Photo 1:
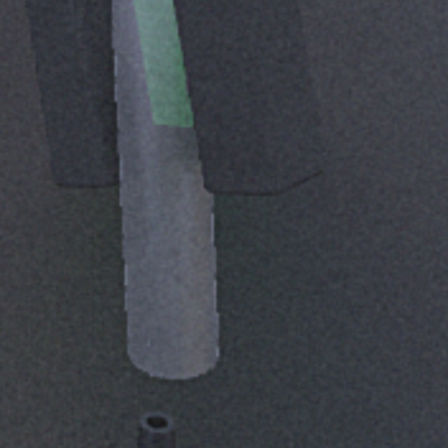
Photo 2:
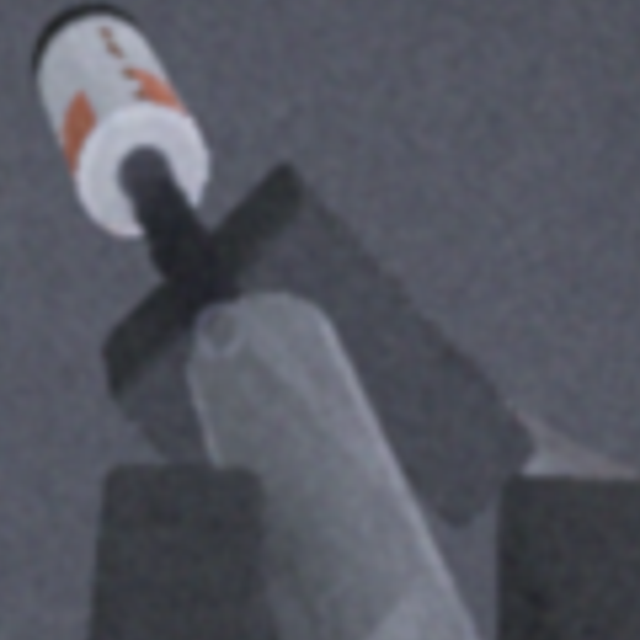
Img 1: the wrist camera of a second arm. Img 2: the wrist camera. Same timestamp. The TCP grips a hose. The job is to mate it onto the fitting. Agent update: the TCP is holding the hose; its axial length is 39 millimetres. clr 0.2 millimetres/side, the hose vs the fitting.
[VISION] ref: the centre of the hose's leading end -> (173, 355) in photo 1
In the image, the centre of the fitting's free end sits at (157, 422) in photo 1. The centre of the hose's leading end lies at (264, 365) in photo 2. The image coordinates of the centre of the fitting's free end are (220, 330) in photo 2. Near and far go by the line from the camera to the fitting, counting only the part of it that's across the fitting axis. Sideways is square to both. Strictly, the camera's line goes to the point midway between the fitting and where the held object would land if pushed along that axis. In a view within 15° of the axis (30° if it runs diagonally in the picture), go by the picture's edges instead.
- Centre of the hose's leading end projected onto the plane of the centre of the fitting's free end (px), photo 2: (235, 309)
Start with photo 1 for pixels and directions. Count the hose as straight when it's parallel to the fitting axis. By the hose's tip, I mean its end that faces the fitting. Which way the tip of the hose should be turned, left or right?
It should be turned to the left.
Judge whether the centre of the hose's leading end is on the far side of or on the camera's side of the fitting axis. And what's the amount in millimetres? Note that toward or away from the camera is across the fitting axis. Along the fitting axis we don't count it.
0.5 mm to the far side
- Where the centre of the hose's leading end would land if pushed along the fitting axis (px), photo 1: (171, 420)
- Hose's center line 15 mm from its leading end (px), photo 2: (324, 519)
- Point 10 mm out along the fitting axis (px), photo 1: (159, 332)
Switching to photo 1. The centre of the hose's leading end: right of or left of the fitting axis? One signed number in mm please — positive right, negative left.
1.5
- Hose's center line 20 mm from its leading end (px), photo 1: (165, 171)
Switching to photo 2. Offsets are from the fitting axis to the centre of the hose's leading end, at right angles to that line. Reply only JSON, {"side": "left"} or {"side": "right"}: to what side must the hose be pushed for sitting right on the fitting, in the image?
{"side": "left"}
